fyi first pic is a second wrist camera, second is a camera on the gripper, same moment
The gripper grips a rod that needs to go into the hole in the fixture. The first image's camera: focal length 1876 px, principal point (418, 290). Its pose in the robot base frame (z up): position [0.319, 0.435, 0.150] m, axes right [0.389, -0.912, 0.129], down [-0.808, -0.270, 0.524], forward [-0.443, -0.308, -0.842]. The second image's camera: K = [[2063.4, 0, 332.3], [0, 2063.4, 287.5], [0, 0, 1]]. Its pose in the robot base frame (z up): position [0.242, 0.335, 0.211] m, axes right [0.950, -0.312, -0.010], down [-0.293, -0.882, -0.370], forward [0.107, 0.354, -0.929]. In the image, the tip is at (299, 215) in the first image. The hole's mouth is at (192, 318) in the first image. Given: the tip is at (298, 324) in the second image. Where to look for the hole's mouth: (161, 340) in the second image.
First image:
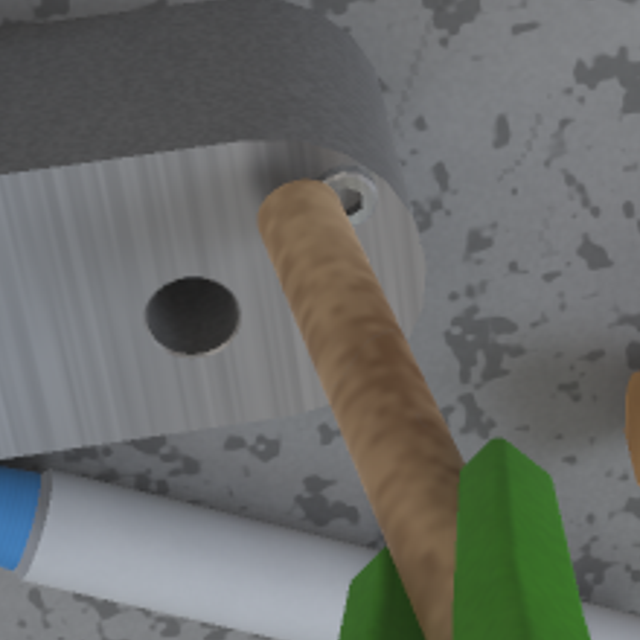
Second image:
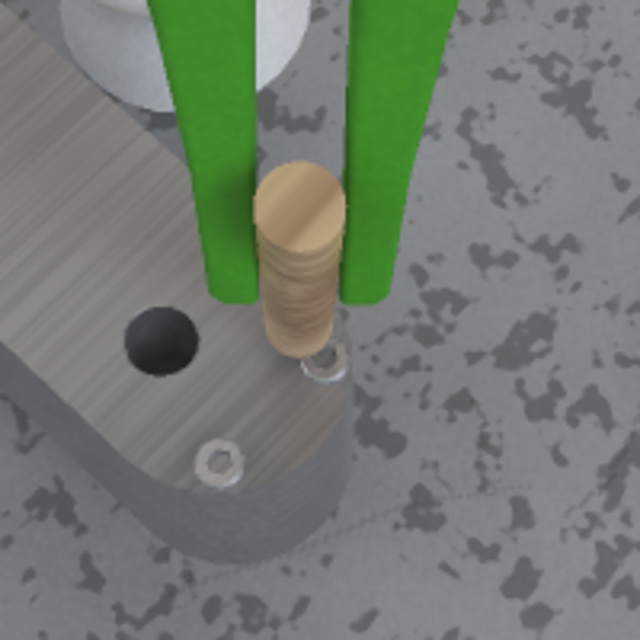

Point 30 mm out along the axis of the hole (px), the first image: (205, 570)
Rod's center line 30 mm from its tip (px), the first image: (421, 492)
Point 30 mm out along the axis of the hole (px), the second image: (129, 212)
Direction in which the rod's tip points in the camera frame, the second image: [-0.02, 0.17, 0.99]
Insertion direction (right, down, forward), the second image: [0.01, 0.37, 0.93]
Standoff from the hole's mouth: 3.0 mm
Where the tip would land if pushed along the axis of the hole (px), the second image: (299, 335)
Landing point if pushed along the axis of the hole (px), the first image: (296, 196)
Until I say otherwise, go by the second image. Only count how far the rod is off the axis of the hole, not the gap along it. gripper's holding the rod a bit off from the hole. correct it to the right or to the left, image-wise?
to the left
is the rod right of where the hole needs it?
yes
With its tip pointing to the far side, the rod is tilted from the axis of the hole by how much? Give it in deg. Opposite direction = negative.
12
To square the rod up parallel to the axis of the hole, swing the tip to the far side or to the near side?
Near side
